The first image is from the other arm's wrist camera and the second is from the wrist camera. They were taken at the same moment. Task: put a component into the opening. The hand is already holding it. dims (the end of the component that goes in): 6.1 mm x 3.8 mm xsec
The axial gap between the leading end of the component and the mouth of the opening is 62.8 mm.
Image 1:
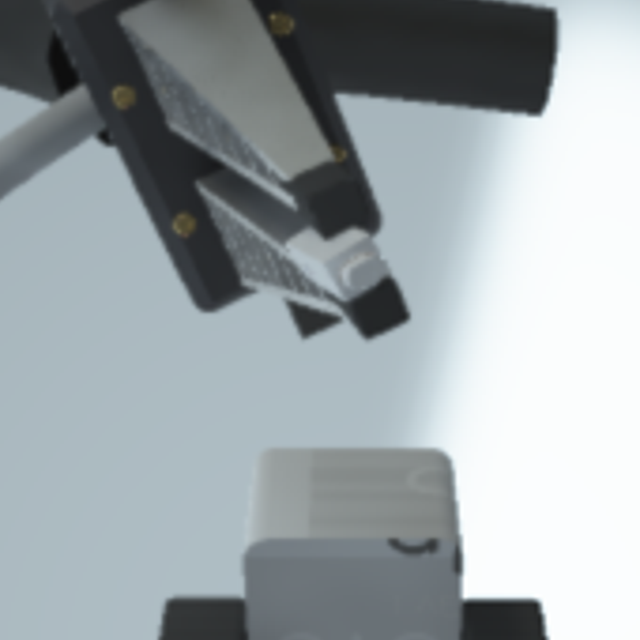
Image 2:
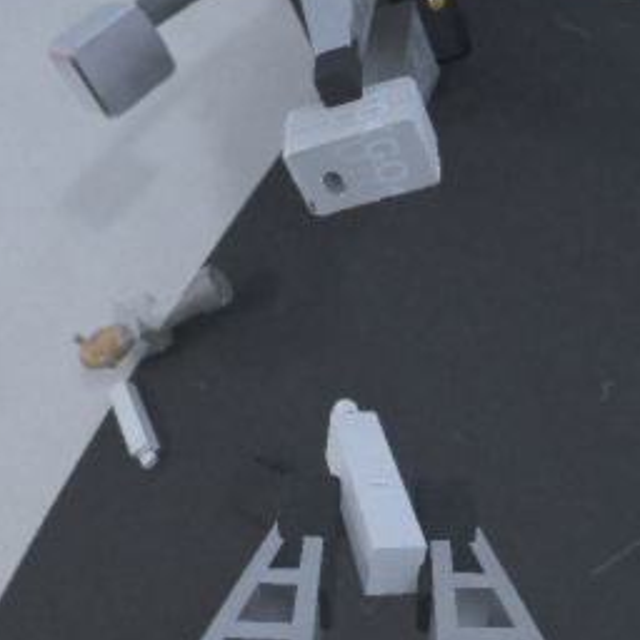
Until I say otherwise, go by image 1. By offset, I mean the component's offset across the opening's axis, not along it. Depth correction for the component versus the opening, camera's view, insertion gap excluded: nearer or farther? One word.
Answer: nearer

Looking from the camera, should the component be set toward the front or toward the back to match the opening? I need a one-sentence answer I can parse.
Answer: It should be set toward the front.

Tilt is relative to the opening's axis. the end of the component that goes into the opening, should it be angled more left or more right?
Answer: left

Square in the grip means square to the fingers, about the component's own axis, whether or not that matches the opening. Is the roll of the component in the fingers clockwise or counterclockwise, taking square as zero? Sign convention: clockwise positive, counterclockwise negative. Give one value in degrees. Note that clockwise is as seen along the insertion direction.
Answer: 7

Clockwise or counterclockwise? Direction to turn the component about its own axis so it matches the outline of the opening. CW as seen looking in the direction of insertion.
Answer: Counterclockwise

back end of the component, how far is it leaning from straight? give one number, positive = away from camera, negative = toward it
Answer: +17°

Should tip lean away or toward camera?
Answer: away

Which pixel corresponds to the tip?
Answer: (367, 273)

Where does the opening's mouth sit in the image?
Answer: (371, 506)

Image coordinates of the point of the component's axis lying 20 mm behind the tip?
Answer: (336, 257)

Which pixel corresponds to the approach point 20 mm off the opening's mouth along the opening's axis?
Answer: (369, 405)

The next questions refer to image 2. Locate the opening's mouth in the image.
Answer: (334, 184)

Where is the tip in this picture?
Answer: (343, 414)

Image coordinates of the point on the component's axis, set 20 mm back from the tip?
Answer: (369, 491)

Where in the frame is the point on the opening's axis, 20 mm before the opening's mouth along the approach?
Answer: (331, 244)

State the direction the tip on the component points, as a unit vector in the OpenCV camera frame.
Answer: [-0.21, -0.61, 0.76]

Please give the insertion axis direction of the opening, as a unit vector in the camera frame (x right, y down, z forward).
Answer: [-0.02, -0.84, 0.54]

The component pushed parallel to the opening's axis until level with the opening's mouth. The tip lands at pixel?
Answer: (347, 181)

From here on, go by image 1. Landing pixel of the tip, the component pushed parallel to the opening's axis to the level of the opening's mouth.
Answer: (372, 529)

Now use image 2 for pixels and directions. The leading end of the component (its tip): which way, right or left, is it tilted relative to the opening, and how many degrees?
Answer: Left, 10°

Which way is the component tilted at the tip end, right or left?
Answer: Left
